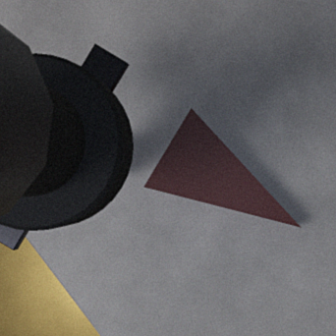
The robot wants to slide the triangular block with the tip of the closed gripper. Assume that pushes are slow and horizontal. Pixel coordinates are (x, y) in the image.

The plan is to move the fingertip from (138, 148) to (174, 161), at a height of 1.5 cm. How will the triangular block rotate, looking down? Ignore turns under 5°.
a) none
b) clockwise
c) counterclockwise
a
